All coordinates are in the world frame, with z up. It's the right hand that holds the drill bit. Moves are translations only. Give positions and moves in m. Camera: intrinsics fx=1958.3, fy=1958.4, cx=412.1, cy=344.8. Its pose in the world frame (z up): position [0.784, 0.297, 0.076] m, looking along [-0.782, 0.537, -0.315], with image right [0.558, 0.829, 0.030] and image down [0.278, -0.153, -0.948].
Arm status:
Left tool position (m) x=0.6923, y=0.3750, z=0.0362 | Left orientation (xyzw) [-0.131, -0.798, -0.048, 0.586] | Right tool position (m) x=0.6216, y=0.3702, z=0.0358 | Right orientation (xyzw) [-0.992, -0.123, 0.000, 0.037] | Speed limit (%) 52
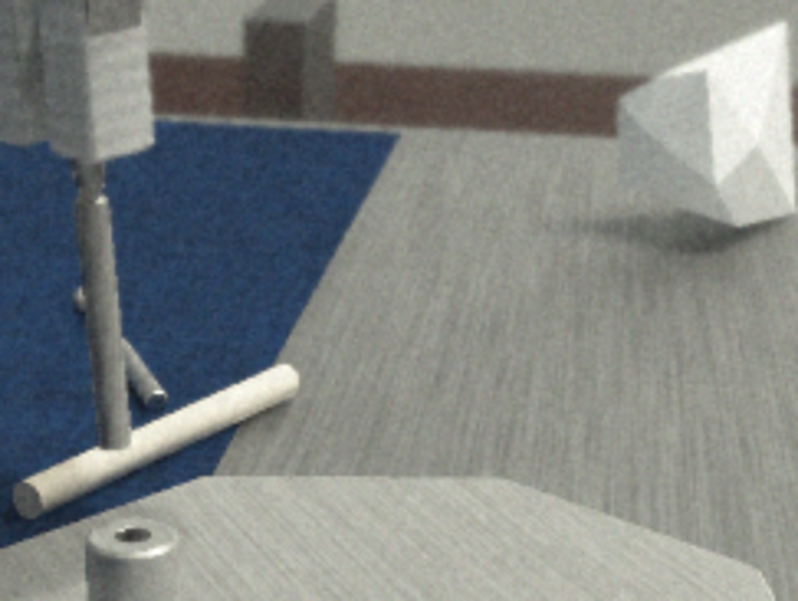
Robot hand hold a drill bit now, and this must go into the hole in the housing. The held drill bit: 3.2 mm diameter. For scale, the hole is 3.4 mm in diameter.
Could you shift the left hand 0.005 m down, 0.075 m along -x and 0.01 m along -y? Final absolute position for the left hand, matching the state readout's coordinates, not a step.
x=0.6173, y=0.3650, z=0.0312
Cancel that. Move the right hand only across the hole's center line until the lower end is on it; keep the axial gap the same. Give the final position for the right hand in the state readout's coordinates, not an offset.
x=0.6251, y=0.3701, z=0.0358
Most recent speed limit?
52%
